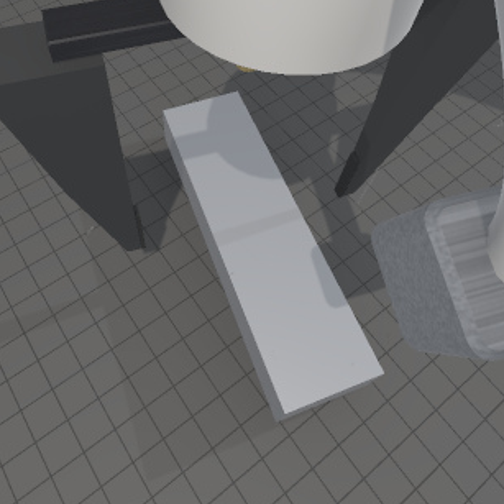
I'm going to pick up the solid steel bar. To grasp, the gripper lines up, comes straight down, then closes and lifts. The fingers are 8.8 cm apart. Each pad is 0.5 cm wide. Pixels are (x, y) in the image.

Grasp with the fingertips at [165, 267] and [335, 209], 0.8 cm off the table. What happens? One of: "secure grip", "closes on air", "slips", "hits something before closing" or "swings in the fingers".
secure grip
